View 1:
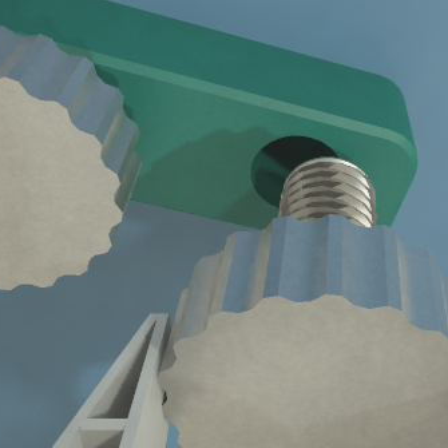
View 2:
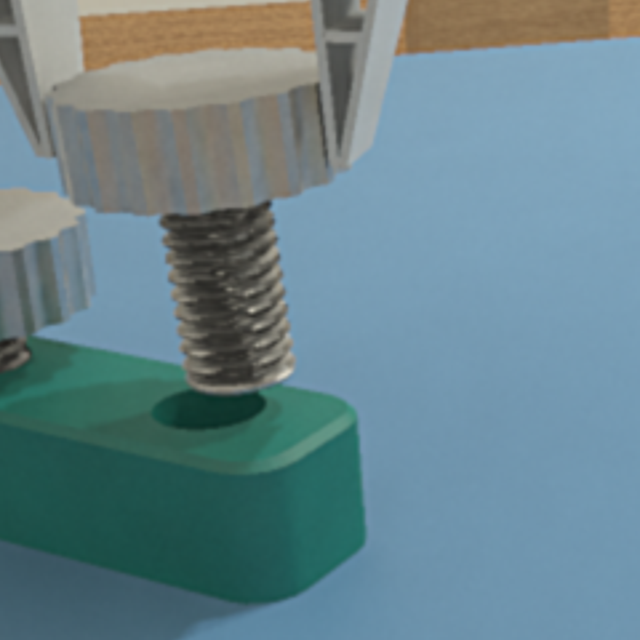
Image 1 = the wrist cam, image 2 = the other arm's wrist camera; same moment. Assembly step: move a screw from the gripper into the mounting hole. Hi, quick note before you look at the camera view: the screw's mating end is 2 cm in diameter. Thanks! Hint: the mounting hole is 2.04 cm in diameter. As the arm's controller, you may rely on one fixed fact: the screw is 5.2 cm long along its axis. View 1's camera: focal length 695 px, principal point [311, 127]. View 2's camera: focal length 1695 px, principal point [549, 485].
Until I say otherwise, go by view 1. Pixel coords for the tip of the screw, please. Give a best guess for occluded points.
[328, 192]
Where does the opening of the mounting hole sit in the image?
[296, 174]
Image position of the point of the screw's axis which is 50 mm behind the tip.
[319, 396]
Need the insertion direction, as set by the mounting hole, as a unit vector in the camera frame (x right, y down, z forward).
[0.00, -0.53, 0.85]
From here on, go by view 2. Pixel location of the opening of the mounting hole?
[209, 407]
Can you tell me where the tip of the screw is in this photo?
[241, 375]
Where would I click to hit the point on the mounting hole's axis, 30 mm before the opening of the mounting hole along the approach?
[190, 245]
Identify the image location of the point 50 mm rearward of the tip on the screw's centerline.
[197, 92]
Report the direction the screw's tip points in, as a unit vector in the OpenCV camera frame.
[0.07, 0.90, 0.43]
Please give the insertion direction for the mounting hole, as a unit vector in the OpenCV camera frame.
[0.02, 0.90, 0.43]
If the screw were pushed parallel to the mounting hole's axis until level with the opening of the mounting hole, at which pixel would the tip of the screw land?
[244, 409]
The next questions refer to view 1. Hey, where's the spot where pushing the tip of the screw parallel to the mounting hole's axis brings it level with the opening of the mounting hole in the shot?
[327, 174]
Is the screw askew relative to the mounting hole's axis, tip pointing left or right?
right
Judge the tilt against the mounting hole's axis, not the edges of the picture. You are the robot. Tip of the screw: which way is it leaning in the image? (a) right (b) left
a
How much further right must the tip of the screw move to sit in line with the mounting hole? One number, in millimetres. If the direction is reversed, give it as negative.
-7
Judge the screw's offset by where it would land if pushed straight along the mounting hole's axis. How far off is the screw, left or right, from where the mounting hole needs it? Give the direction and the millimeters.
7 mm right
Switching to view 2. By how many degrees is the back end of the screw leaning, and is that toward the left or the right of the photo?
3°, toward the left.
